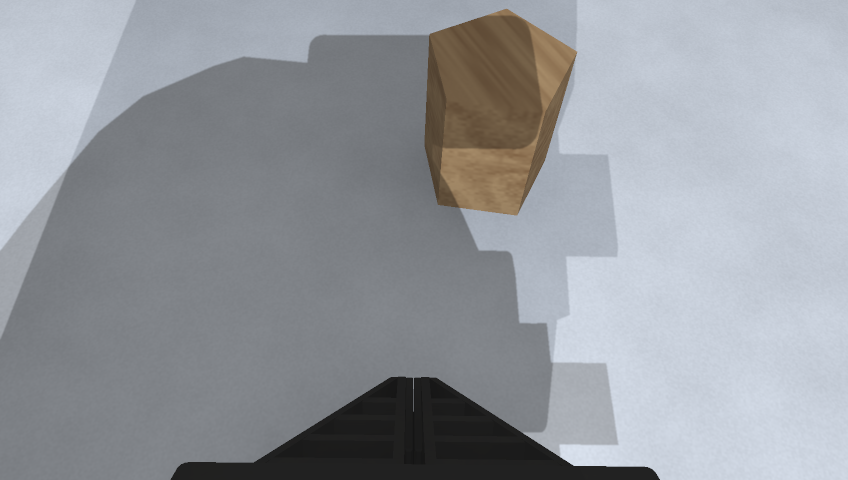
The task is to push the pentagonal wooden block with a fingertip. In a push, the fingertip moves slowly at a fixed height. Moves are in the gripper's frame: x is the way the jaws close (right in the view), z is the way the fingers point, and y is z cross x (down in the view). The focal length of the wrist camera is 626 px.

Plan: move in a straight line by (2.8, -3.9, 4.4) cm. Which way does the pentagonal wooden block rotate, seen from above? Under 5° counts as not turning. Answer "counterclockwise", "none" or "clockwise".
counterclockwise
